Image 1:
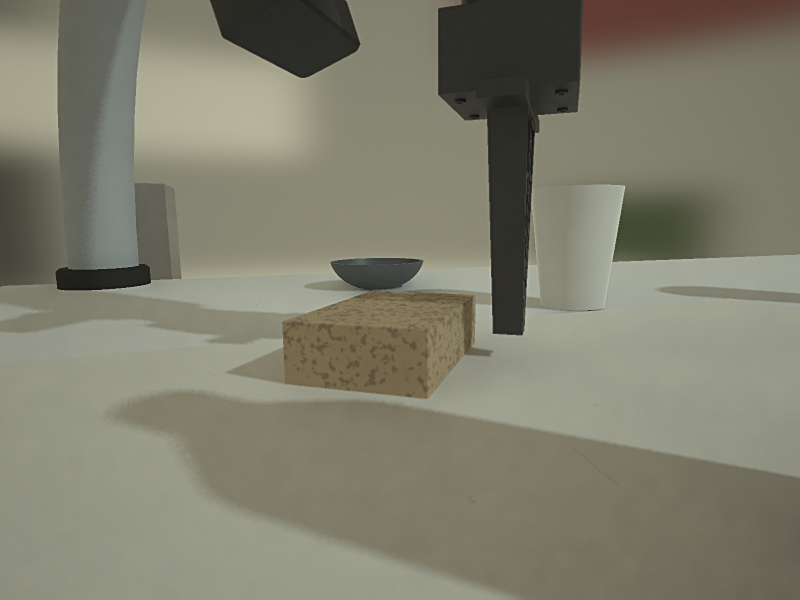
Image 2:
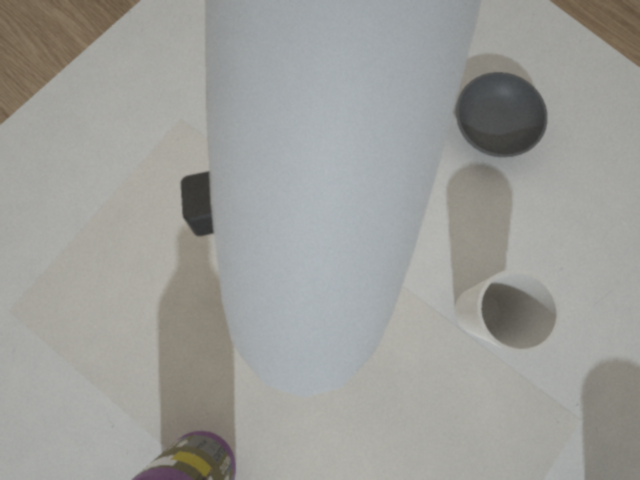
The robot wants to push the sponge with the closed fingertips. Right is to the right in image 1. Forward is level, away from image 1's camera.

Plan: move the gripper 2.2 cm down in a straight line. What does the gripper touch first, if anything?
The table
